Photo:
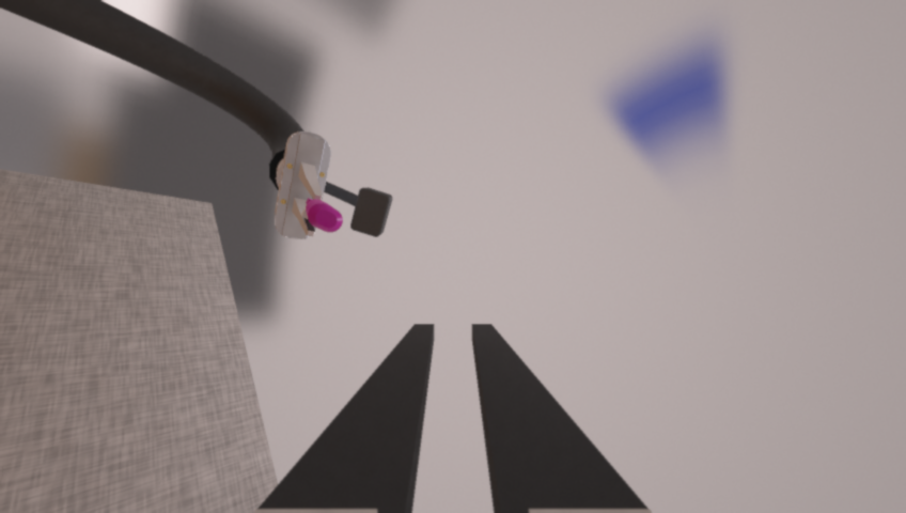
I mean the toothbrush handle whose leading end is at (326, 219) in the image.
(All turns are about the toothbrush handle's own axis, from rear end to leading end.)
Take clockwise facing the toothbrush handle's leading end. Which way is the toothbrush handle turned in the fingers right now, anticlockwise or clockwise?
Clockwise

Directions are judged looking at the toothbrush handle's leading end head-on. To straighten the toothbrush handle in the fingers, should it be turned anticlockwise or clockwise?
Anticlockwise

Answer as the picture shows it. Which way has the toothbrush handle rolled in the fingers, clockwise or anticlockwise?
Clockwise

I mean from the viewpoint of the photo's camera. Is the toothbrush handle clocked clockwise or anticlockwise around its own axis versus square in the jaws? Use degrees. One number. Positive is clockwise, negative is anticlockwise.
15
